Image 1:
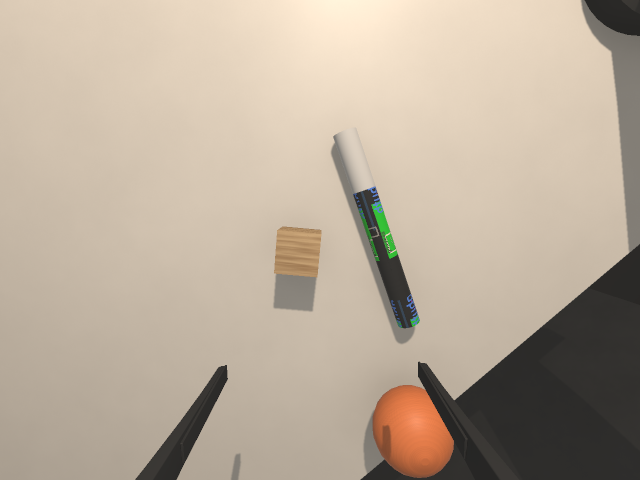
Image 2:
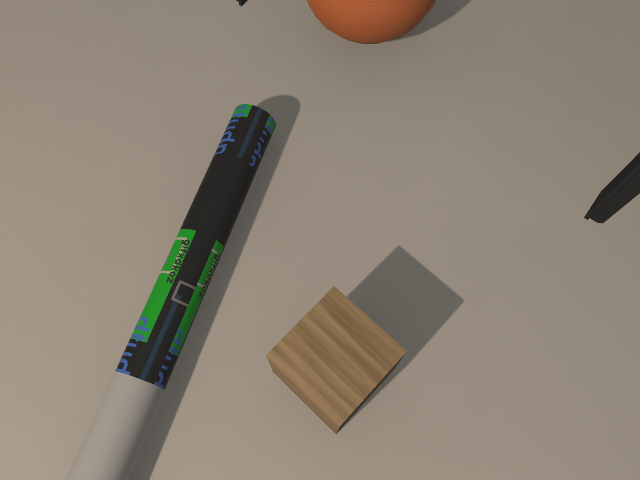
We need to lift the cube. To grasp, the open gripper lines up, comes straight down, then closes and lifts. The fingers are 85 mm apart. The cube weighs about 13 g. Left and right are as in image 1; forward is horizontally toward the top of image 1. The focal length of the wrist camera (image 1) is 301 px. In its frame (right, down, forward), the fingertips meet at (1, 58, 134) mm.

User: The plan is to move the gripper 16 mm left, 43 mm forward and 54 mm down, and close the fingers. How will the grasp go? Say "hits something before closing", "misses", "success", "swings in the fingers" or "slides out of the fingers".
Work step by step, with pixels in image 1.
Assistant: Open fingertips: (225, 254) and (366, 252)
Their height above the table: 36 mm
Way in: clear.
Between the pads: nothing. They close 8 mm short of it.
Answer: misses
